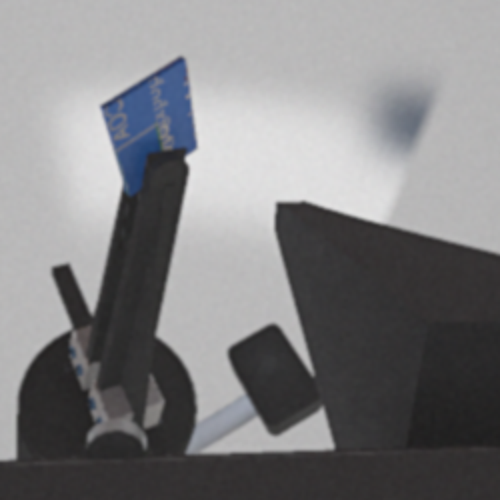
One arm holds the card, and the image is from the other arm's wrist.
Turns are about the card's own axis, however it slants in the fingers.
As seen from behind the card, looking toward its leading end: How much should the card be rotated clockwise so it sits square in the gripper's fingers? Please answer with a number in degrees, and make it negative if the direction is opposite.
-13
